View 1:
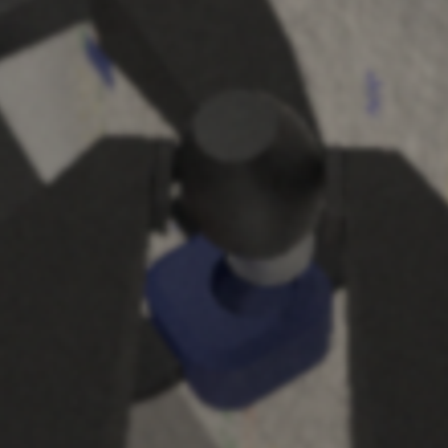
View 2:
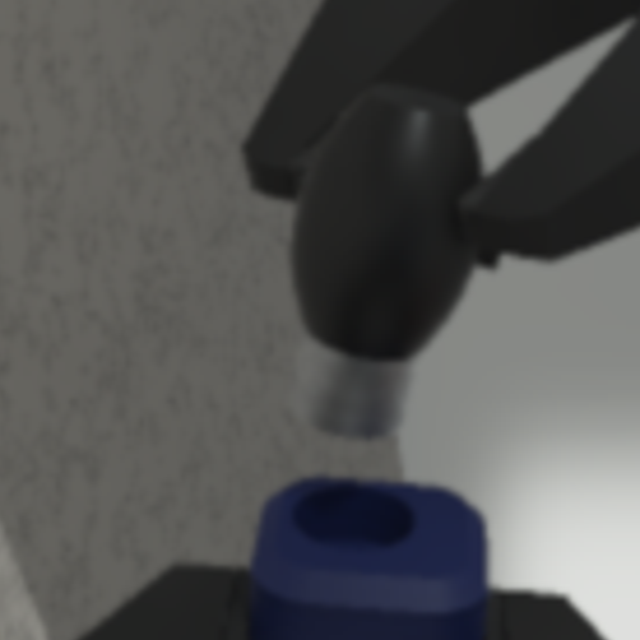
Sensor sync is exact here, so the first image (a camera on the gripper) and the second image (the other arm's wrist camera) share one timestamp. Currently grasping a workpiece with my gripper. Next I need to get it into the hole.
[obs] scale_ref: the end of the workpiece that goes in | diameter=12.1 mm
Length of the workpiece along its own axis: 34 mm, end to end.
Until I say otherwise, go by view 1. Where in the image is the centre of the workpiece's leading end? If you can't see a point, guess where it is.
(270, 247)
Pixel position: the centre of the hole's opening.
(253, 280)
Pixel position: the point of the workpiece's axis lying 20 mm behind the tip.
(251, 179)
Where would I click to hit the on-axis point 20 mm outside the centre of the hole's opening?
(247, 204)
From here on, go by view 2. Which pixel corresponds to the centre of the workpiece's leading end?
(344, 412)
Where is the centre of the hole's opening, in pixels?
(354, 516)
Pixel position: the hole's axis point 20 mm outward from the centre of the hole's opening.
(366, 344)
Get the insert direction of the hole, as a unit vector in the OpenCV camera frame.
[-0.08, 0.94, 0.33]
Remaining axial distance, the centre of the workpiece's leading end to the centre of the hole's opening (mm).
10.9 mm
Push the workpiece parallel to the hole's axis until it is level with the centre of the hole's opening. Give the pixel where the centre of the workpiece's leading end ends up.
(339, 503)
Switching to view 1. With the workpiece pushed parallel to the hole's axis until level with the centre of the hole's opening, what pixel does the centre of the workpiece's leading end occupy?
(273, 287)
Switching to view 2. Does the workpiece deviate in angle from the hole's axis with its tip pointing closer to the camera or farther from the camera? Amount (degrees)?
3° closer
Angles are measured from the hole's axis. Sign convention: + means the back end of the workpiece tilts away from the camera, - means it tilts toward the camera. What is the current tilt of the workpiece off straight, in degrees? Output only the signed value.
+3
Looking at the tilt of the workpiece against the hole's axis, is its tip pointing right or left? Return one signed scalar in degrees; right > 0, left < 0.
-9
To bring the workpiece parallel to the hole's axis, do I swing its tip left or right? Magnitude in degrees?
9° right
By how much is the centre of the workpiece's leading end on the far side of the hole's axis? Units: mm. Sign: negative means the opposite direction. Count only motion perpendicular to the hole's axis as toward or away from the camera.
2.6
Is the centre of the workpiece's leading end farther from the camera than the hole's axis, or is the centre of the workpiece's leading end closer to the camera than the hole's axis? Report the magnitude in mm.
2.6 mm farther
